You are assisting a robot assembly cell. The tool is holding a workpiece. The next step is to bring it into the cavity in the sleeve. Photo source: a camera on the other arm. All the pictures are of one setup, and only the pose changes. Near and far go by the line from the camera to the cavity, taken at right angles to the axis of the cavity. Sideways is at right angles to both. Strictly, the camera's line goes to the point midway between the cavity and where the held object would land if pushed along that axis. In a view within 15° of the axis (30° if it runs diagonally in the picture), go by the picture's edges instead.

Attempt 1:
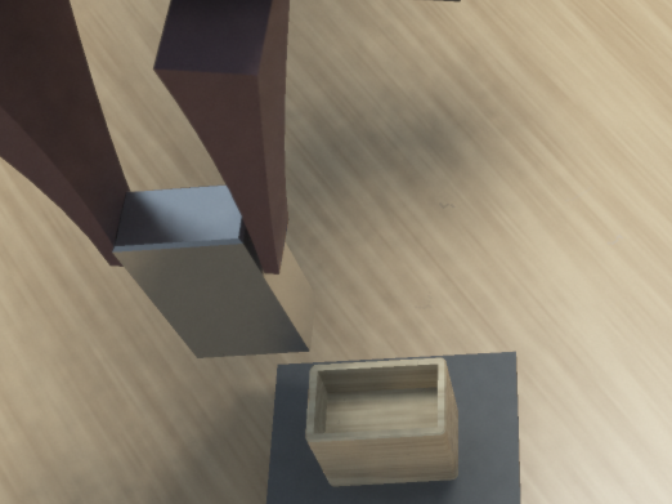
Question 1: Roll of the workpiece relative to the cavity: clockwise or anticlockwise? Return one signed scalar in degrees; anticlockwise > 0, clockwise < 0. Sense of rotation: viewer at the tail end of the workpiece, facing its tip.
-2
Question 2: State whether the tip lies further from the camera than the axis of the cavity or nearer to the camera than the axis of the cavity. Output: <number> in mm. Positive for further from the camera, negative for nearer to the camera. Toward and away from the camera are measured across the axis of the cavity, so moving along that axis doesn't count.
27.5
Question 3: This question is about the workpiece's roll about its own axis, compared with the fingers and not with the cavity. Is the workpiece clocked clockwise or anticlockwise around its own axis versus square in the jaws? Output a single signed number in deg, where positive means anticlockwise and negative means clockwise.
2
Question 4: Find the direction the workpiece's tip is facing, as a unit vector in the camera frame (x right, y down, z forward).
[0.08, 0.49, 0.87]

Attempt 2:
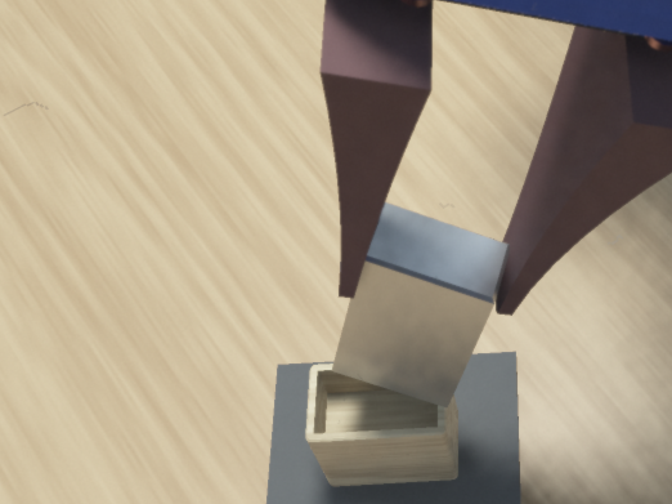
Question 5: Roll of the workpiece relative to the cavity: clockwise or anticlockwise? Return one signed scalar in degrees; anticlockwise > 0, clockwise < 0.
-15
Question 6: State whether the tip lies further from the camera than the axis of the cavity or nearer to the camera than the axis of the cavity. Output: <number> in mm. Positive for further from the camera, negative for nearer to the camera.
2.6
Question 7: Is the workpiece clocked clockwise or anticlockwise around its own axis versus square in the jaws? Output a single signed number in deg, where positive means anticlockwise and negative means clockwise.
-15
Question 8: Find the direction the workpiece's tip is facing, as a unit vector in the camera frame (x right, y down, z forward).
[-0.31, 0.49, 0.81]

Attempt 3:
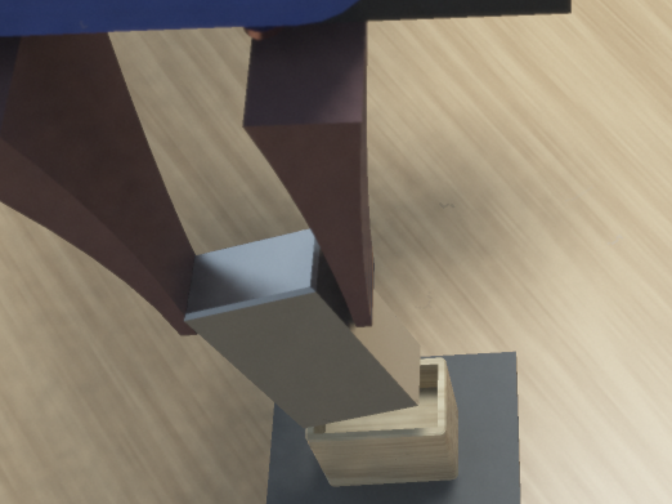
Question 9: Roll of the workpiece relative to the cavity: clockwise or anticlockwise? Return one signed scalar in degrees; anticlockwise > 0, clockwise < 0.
0
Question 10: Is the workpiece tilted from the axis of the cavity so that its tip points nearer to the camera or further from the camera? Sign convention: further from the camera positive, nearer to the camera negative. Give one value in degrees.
-9
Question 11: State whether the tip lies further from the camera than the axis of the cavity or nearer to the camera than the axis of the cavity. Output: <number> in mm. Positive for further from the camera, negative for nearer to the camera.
-4.4
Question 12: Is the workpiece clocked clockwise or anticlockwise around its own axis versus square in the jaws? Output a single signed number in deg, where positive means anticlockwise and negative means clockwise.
-1
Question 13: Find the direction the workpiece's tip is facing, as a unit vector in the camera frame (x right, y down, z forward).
[0.28, 0.50, 0.82]

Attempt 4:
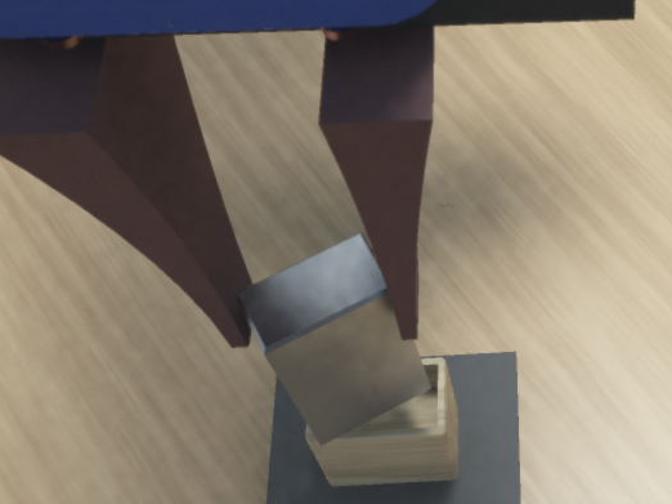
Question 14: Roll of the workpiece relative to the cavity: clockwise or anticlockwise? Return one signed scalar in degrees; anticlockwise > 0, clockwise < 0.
27
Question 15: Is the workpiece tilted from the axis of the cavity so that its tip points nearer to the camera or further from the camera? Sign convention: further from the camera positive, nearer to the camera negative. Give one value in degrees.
2
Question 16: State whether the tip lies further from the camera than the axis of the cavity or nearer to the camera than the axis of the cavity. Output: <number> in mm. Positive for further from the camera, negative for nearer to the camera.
-1.8
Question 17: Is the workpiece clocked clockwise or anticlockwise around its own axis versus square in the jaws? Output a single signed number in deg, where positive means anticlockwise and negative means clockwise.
27
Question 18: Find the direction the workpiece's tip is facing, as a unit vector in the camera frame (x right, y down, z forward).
[0.02, 0.45, 0.89]

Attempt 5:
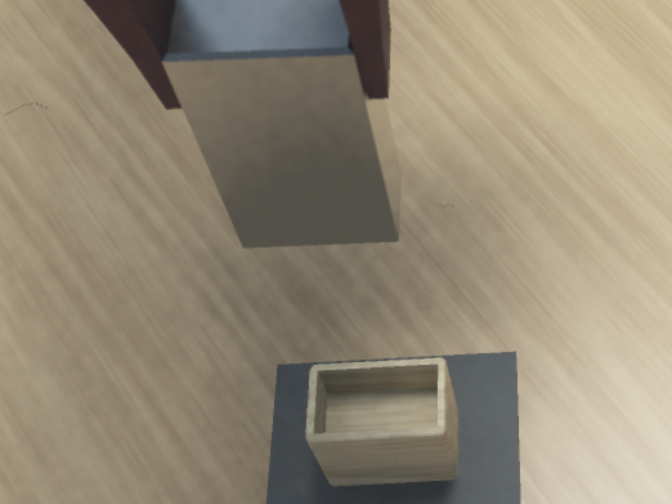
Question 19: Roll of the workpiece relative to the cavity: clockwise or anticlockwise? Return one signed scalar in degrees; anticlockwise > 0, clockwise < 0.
0
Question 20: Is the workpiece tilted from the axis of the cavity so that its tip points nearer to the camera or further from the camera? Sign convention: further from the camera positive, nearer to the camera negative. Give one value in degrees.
-1
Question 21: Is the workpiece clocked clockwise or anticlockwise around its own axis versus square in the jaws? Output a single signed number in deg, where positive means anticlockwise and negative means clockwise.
0
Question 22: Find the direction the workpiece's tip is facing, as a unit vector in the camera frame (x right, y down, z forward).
[-0.01, 0.52, 0.86]

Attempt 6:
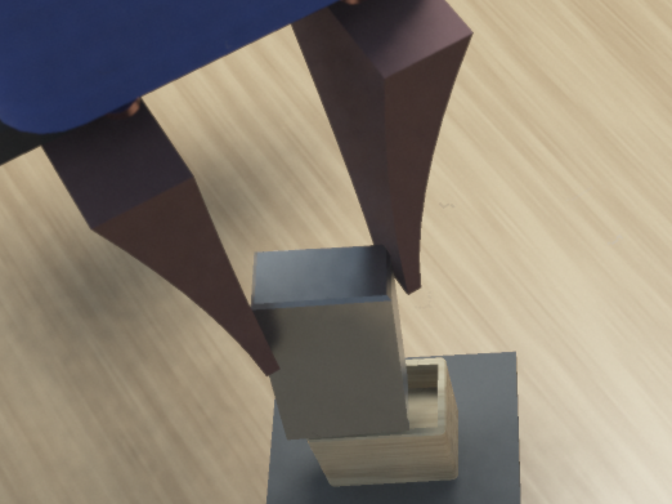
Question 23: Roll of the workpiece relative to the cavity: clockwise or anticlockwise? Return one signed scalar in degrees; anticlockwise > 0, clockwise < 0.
4
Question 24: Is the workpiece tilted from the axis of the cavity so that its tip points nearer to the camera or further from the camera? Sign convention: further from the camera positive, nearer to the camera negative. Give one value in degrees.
-7
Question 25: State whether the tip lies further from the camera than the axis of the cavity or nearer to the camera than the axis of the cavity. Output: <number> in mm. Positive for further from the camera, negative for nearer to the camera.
-1.1
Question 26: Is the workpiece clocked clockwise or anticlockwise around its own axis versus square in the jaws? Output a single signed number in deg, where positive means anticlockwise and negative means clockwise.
-28
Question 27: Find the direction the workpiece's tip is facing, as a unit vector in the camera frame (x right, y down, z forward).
[-0.05, 0.62, 0.78]

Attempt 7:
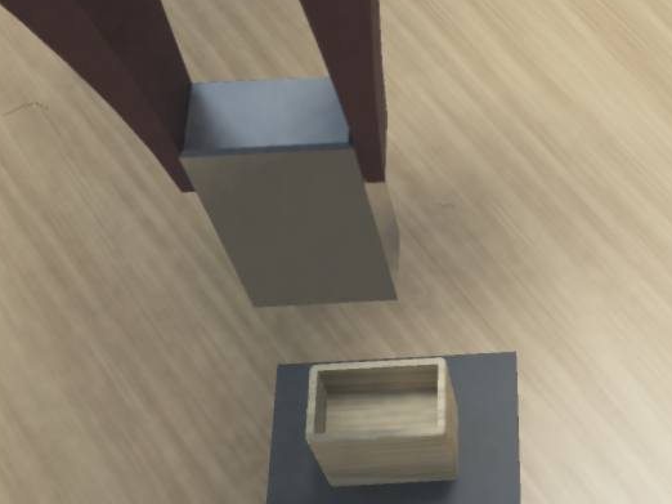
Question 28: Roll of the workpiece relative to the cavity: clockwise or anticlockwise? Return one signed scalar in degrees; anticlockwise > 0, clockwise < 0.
0
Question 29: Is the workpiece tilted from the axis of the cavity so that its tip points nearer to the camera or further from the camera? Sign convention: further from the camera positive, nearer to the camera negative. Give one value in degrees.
0
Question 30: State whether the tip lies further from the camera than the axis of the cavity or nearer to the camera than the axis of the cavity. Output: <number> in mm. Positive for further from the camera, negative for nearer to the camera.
0.0
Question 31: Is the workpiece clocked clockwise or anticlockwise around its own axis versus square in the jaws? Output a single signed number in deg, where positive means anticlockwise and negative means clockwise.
0
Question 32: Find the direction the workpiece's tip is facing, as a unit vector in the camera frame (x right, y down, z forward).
[0.00, 0.49, 0.87]
